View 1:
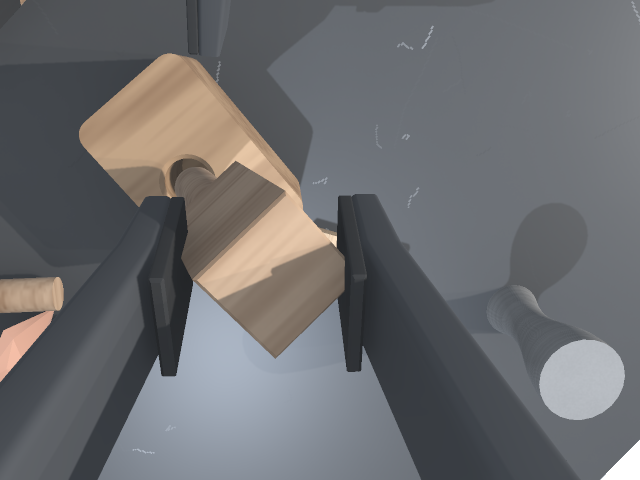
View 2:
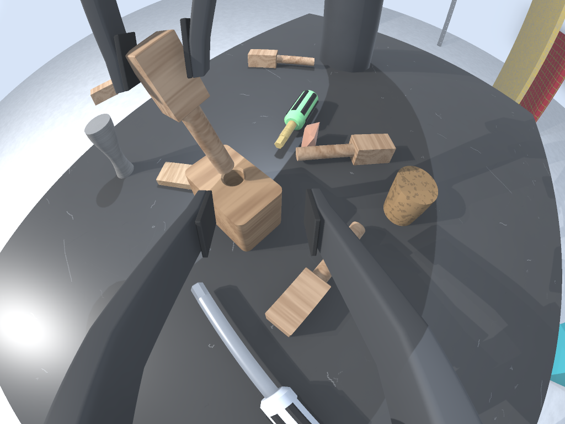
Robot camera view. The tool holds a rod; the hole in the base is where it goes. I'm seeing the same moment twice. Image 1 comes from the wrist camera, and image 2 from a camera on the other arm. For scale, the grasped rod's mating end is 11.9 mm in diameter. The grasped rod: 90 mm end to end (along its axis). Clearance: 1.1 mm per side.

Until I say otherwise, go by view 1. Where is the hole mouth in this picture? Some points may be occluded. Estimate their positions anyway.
[187, 182]
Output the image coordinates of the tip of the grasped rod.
[195, 187]
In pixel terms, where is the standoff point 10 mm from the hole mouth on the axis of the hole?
[183, 187]
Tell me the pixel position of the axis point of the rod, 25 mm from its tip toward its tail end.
[211, 203]
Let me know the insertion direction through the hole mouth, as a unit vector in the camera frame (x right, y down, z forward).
[-0.06, -0.24, 0.97]
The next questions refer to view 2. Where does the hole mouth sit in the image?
[233, 176]
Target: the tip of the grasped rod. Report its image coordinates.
[225, 166]
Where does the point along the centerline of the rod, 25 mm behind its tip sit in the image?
[208, 139]
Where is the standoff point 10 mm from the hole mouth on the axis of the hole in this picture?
[231, 166]
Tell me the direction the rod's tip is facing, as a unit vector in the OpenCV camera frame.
[0.25, 0.49, 0.83]
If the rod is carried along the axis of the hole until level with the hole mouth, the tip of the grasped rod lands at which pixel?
[228, 177]
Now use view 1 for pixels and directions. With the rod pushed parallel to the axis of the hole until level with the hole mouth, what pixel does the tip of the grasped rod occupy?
[200, 182]
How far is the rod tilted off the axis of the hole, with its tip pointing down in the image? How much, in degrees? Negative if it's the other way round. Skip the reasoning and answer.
-1
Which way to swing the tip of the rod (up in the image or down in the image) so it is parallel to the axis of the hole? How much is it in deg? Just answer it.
1° down
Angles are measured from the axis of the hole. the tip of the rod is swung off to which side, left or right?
left
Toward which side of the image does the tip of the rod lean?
Left
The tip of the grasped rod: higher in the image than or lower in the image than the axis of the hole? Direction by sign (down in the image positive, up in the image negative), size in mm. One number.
-0.1
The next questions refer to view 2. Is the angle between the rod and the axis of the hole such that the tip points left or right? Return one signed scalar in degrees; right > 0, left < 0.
15
